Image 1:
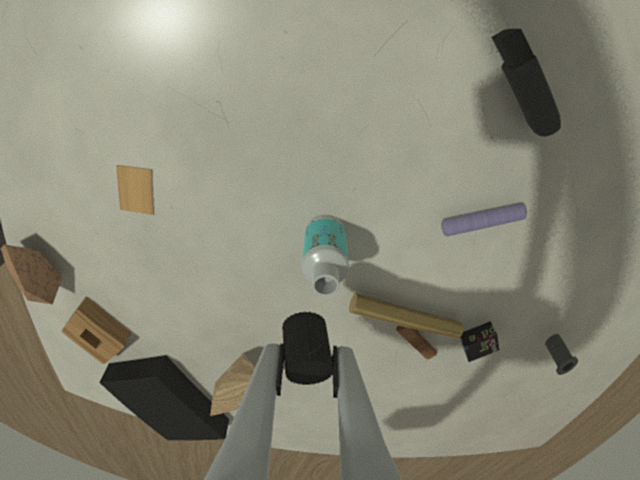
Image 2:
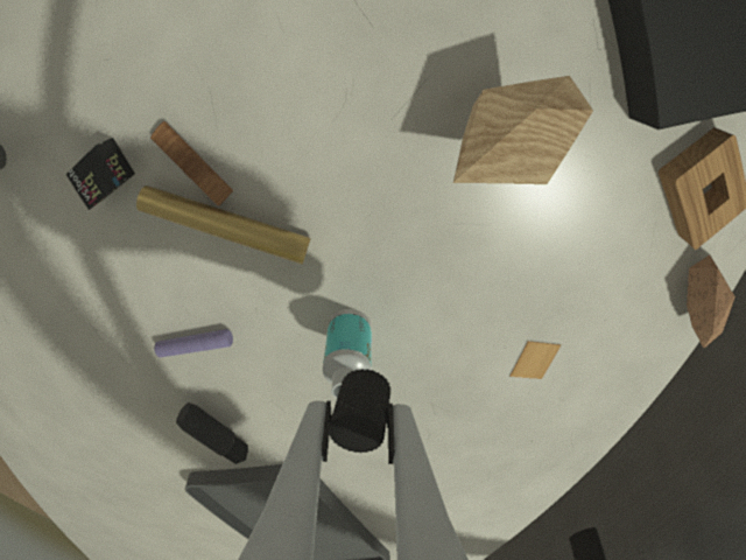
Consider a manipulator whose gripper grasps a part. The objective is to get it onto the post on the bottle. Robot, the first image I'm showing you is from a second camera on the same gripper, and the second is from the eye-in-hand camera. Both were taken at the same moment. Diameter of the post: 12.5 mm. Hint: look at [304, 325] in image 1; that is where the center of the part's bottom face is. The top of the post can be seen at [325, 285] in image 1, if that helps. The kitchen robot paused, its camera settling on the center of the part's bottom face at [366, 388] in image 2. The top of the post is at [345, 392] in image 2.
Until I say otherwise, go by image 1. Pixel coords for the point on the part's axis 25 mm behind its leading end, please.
[309, 372]

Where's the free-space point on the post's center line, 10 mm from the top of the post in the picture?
[325, 300]

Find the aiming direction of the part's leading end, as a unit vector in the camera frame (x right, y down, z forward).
[-0.13, -0.60, 0.79]

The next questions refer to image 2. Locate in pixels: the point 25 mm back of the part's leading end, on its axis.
[356, 433]

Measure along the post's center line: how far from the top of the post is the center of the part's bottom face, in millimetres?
11 mm

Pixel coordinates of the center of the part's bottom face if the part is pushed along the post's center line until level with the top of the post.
[366, 369]

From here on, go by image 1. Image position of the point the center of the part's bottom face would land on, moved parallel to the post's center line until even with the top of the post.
[304, 309]

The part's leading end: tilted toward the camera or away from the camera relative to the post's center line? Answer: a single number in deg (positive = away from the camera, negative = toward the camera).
-6

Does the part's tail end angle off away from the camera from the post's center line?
Yes

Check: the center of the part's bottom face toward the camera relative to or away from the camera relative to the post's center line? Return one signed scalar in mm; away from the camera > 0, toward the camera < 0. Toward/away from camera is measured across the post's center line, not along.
15

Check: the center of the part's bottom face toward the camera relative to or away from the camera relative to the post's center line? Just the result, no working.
Away

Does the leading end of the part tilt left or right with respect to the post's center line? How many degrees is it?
Left, 7°

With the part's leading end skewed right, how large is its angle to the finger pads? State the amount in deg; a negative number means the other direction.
-7

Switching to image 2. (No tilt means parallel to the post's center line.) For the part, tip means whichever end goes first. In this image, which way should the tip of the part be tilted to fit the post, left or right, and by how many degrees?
Left, 7 degrees

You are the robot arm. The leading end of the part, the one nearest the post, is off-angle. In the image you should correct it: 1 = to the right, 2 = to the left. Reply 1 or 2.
2

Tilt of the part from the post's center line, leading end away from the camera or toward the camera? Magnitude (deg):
Away, 6°

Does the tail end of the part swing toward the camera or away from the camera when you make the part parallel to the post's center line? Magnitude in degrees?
Away, 6°
